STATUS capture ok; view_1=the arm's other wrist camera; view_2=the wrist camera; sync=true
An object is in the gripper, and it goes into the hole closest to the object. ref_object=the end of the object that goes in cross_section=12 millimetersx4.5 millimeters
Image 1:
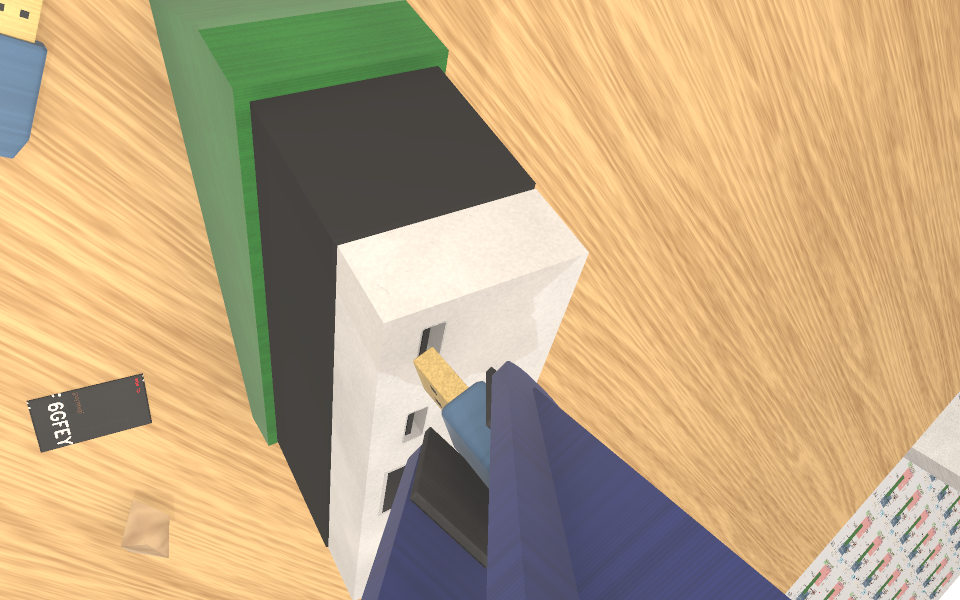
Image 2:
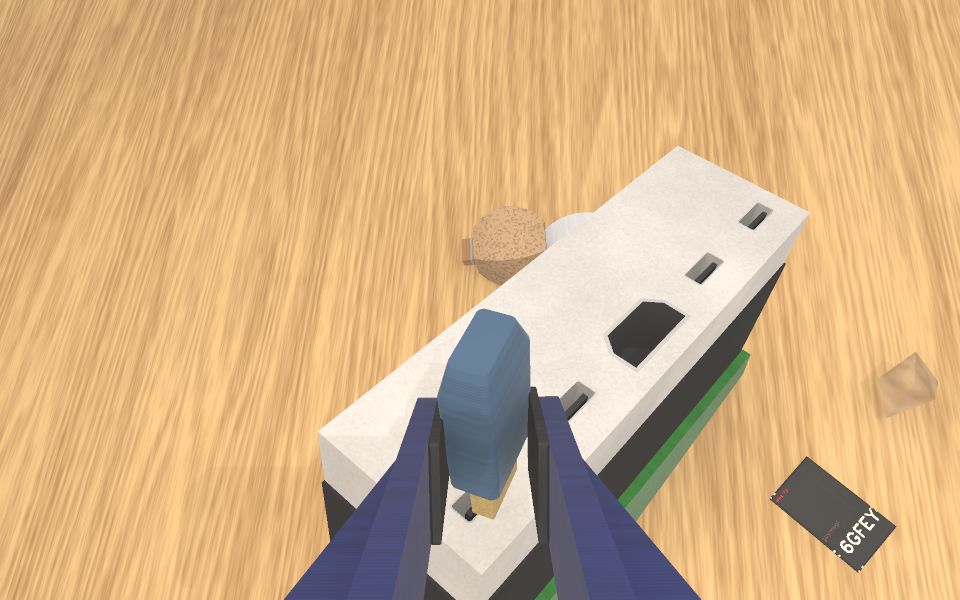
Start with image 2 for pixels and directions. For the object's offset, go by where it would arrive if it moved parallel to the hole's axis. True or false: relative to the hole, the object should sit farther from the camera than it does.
True

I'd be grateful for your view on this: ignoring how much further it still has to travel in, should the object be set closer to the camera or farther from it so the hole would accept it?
farther

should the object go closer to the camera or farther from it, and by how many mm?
farther from the camera, 1 mm

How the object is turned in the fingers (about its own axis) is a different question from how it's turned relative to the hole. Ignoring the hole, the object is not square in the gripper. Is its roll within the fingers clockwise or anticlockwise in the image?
Clockwise

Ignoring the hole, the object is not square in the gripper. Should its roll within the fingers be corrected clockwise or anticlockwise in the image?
Anticlockwise

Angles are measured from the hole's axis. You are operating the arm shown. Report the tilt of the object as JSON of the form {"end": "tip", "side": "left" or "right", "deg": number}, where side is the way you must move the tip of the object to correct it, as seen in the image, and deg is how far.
{"end": "tip", "side": "left", "deg": 8}

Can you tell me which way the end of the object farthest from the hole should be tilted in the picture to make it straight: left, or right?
Right

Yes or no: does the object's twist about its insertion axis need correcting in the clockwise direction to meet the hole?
Yes

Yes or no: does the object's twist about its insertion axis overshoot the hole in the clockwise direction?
No

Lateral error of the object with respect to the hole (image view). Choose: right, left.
Right
